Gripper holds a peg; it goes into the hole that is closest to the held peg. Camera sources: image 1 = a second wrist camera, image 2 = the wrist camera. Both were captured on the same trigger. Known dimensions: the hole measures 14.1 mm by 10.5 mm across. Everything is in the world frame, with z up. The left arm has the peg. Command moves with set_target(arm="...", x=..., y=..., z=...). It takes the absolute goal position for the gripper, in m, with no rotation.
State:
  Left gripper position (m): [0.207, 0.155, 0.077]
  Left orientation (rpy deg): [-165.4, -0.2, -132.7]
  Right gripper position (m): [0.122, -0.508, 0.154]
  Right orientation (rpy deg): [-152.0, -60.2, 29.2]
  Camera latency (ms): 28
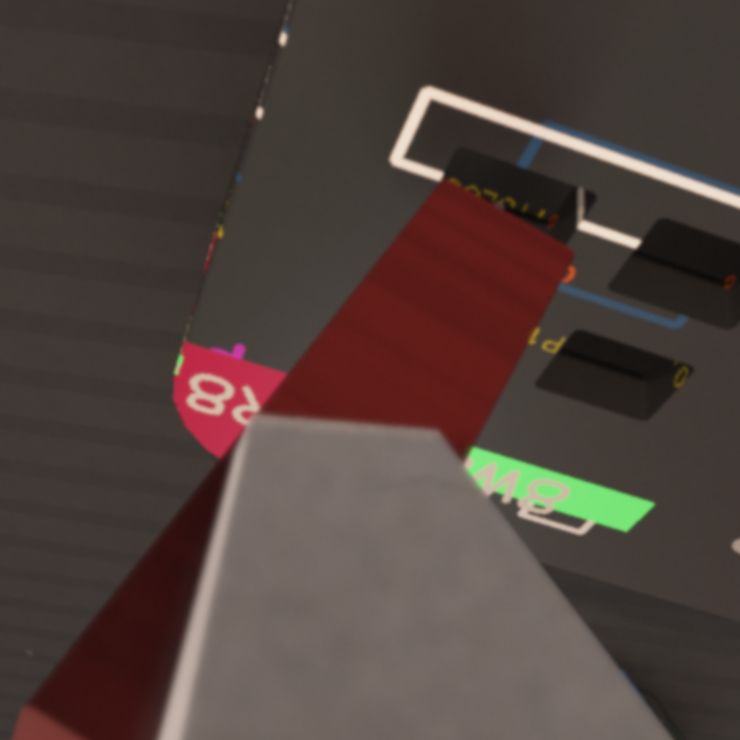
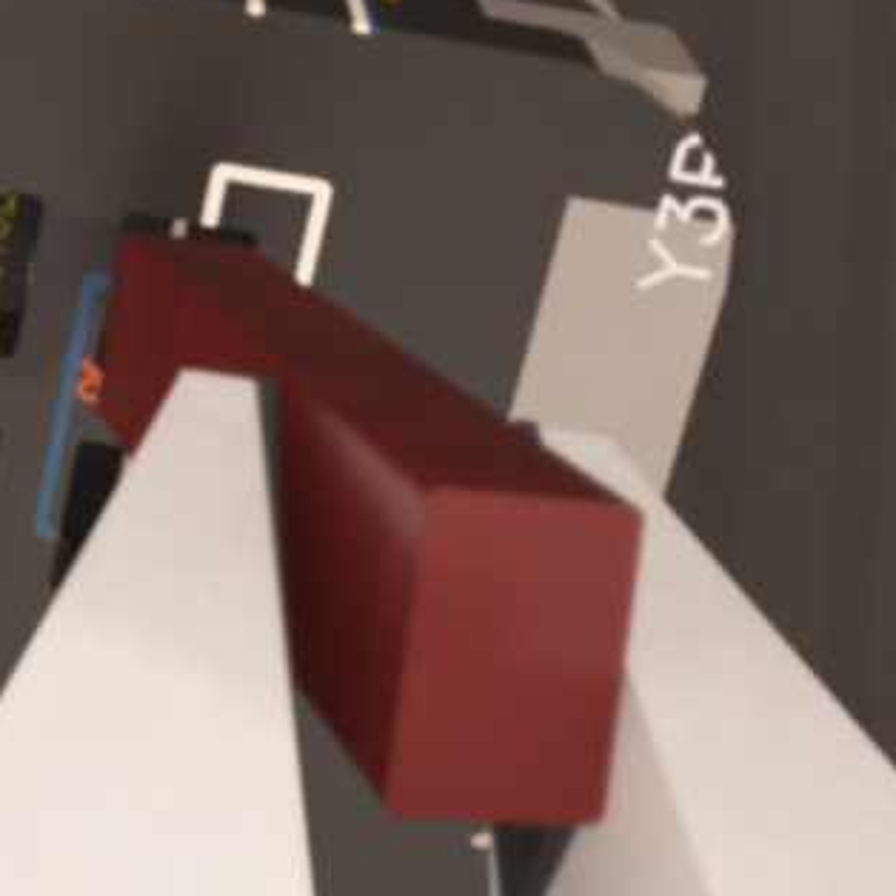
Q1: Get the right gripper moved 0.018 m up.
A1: set_target(arm="right", x=0.122, y=-0.508, z=0.172)
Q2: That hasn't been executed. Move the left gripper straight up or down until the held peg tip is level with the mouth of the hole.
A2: set_target(arm="left", x=0.207, y=0.155, z=0.070)
